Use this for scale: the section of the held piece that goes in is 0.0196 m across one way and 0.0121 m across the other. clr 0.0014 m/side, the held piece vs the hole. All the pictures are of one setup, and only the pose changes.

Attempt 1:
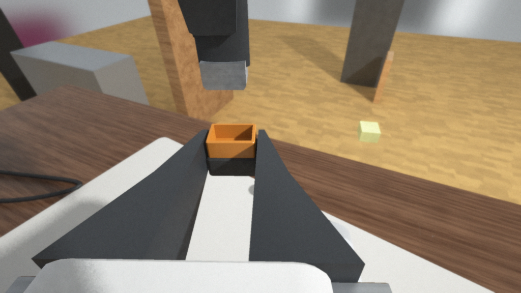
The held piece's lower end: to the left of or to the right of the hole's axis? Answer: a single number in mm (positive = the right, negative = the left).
0.0
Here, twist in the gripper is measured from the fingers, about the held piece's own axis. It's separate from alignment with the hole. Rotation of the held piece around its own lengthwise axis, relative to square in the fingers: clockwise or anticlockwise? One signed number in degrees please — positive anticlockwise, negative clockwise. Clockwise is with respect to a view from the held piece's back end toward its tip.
0
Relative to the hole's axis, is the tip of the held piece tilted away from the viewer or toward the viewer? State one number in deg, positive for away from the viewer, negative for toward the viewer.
0
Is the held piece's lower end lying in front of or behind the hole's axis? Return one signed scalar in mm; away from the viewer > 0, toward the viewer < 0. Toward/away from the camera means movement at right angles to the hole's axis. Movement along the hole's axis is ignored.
0.0

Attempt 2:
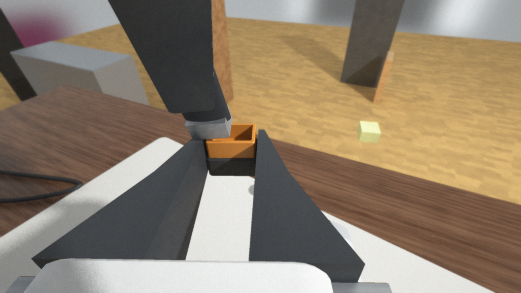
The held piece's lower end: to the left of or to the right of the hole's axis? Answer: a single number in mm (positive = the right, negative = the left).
-9.3
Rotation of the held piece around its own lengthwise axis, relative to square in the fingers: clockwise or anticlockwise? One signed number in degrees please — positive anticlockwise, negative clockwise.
-13
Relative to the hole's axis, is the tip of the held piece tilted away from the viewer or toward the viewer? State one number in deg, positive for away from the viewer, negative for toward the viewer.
+15
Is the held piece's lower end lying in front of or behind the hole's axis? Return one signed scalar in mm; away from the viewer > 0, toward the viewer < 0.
-1.5

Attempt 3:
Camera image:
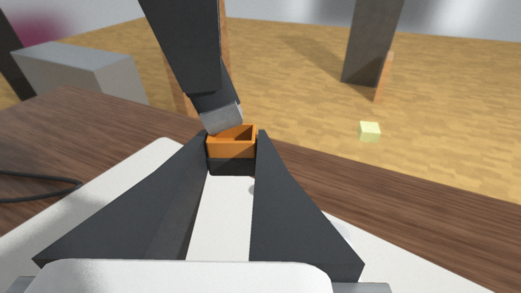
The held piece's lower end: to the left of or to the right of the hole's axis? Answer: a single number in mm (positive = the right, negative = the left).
-1.9
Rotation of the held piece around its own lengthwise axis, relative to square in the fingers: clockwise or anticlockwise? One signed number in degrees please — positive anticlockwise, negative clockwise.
+1
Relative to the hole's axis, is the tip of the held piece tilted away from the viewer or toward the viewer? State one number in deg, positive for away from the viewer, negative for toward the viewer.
-8
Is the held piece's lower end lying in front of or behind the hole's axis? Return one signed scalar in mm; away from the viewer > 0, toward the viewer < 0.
+2.5

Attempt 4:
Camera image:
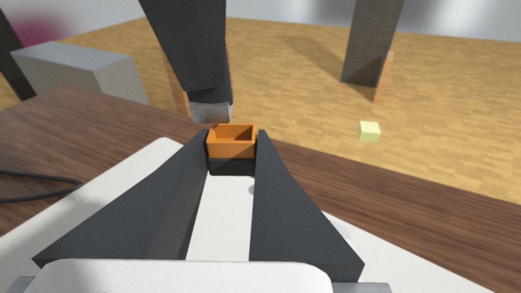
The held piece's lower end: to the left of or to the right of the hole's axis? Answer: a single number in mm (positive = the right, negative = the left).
-8.4
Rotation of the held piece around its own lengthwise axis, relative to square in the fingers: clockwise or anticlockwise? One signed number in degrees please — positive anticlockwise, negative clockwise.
-19
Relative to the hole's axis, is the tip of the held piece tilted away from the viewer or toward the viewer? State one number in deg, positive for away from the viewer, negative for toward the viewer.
+9
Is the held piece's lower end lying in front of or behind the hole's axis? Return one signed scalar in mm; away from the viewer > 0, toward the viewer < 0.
+8.2

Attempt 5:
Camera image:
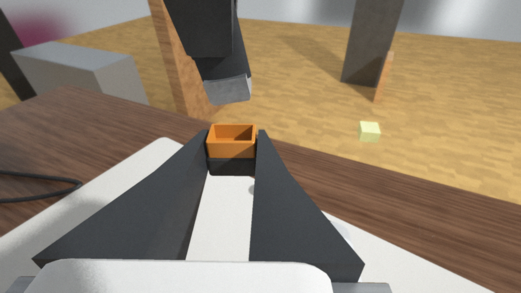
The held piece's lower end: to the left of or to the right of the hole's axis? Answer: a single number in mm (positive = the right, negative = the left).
+2.3
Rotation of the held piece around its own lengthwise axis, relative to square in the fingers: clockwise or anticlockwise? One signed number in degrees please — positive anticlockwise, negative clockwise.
0
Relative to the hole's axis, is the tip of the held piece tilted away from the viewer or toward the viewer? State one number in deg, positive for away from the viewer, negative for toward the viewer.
+4
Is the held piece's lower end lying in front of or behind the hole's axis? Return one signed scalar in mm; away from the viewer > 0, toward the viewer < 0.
-0.4

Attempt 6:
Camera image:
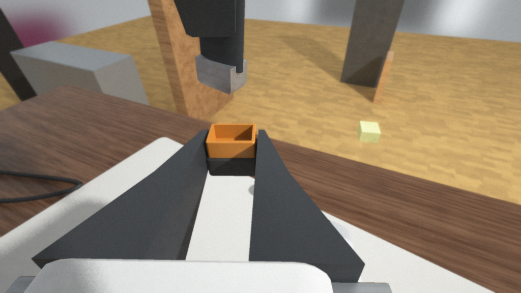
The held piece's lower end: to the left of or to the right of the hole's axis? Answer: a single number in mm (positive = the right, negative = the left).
-2.1
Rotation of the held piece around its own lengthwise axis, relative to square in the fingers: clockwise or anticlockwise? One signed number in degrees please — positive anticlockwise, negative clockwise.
-31
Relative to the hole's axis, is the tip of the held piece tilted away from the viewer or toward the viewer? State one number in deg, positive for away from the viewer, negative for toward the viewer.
+3

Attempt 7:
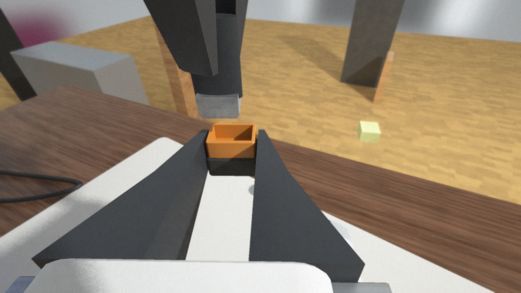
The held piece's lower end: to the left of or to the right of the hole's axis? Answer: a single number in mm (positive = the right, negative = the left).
-4.2
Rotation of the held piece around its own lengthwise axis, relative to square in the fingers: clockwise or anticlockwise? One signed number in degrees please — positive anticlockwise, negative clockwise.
+27
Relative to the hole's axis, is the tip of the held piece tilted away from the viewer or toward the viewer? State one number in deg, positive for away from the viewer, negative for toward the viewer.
+4

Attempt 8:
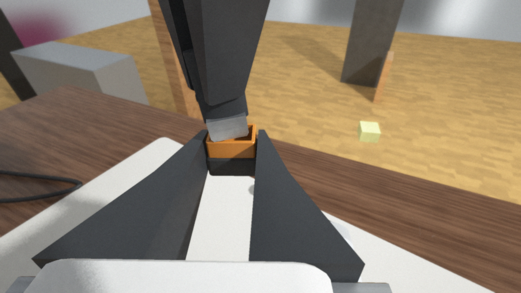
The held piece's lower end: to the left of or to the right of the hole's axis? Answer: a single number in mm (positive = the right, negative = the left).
-1.0
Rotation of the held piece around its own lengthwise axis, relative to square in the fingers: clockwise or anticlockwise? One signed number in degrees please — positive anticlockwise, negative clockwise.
-28
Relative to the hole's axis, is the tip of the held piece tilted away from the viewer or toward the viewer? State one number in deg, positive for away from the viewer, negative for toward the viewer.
-1
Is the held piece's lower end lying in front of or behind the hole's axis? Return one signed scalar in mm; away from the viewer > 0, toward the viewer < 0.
-2.1
